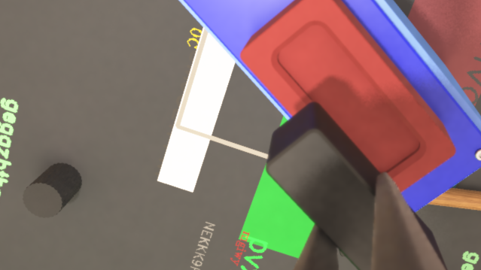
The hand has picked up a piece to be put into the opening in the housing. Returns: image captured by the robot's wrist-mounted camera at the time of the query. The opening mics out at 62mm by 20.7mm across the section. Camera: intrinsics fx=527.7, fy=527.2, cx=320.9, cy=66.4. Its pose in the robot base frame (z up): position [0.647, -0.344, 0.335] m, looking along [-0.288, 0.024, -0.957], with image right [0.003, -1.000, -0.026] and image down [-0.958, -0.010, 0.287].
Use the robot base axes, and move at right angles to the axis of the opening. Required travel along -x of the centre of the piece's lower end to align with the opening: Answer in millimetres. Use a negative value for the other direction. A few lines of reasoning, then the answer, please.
Move right ≈ 0.5 mm, along [0.08, -1.00, 0.00]
Move to the far side ≈ -13.6 mm, along [-1.00, -0.08, 0.00]
x: 0.5 × 0.08 + -13.6 × -1.0 = 13.6 mm
=> -13.6

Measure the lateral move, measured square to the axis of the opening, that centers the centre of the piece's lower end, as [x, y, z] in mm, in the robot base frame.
[13.6, 0.6, 0.0]

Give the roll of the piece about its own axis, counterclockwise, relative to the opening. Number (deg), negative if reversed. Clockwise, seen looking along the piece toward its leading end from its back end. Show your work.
Across its leading end, its midline runs from [334, 201] to [375, 170]
Matched to the opening, that would run from [334, 201] to [375, 170]
So it's rolled about 0°
=> 0

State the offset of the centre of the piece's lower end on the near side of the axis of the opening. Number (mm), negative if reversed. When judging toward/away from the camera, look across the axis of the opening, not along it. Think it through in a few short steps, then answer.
Leading end at [354, 186], opening at [350, 104]
Gap along the axis ≈ 34.2 mm
Pushed straight in, it lands at [351, 139]
Its miss has a component of 34.6 px to the far side
Scale that way ≈ 2.55 px/mm
Offset = 34.6 / 2.55 = 13.6 mm
=> -13.6

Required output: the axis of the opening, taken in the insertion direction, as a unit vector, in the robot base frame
[0.00, 0.00, -1.00]

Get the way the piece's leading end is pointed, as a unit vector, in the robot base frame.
[-0.04, 0.04, -1.00]

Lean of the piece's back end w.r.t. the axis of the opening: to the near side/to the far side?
near side

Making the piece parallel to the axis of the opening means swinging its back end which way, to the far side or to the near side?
far side

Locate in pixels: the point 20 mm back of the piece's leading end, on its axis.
[360, 220]

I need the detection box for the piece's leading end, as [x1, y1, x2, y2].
[272, 101, 432, 264]

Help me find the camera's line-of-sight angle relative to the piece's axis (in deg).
27°

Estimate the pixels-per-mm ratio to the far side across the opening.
2.6

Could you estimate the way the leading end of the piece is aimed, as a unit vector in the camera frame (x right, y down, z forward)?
[-0.02, -0.25, 0.97]

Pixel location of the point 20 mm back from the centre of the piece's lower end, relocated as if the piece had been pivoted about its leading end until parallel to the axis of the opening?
[357, 223]
